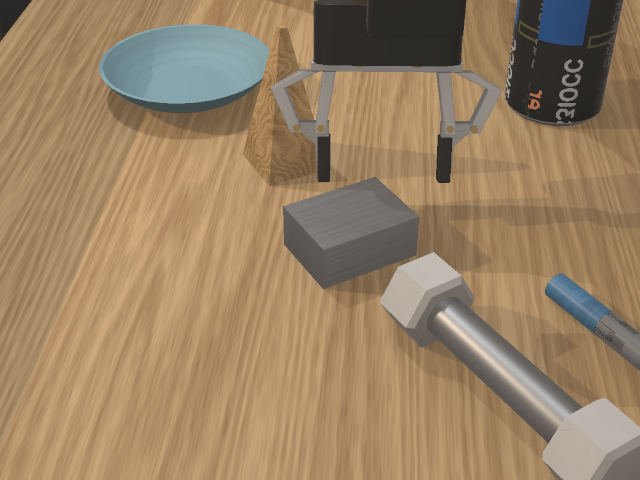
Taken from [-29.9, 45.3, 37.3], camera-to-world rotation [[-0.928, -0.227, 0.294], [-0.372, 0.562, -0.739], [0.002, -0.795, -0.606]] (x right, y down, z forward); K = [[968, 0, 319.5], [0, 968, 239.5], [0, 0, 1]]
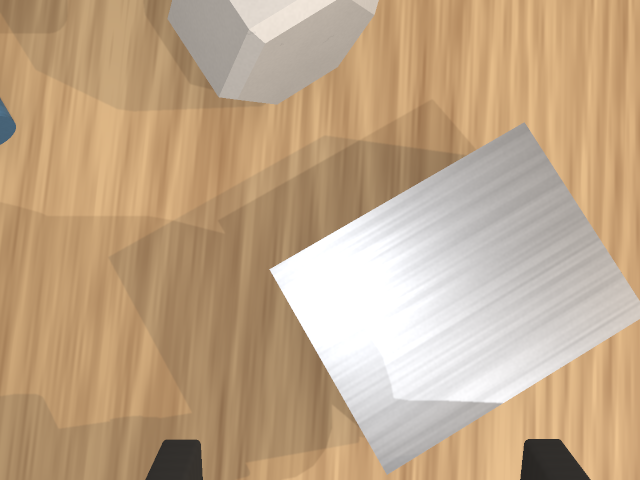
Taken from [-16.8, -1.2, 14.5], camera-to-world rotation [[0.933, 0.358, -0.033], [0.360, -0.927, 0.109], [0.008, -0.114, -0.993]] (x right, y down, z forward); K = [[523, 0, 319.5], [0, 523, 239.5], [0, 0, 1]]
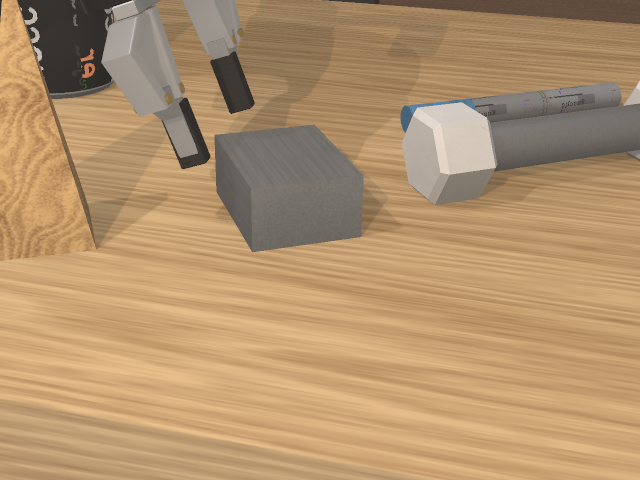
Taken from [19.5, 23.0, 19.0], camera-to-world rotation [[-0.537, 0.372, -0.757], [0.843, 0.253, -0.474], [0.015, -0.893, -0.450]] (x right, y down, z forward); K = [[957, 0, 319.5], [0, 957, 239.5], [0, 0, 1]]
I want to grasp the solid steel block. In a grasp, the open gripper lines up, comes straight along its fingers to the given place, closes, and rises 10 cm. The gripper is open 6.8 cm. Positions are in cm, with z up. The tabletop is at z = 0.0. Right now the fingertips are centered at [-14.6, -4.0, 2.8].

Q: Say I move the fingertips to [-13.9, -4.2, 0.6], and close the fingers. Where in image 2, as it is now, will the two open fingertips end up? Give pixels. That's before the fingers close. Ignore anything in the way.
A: [245, 453] and [511, 452]

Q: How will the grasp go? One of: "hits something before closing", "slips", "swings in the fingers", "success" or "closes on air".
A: slips
